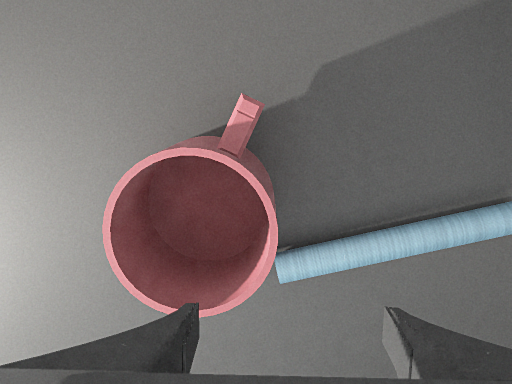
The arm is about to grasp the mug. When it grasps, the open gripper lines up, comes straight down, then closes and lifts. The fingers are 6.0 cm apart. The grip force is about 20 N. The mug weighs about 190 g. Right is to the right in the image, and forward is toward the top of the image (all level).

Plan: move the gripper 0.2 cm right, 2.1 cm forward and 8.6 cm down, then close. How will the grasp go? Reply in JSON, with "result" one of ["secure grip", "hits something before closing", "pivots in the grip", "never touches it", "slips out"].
{"result": "secure grip"}
